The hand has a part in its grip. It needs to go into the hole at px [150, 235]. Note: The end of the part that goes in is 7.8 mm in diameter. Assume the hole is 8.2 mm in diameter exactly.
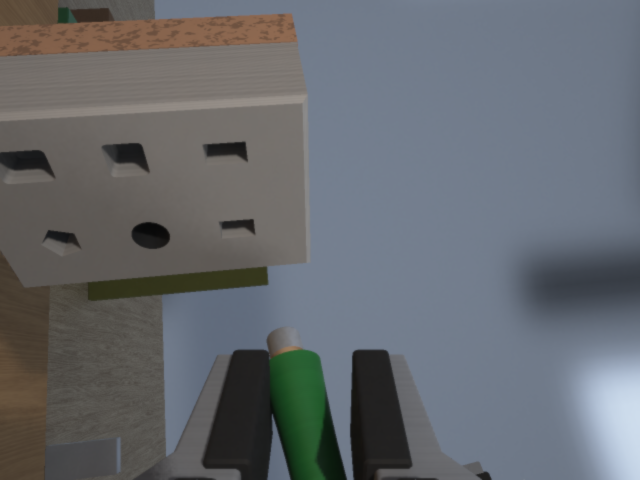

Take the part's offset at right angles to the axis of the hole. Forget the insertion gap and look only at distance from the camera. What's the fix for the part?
Move it toward the camera.
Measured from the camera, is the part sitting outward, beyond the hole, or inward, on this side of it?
Outward
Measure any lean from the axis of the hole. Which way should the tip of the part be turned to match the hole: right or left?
Right
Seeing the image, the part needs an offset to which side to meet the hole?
The left
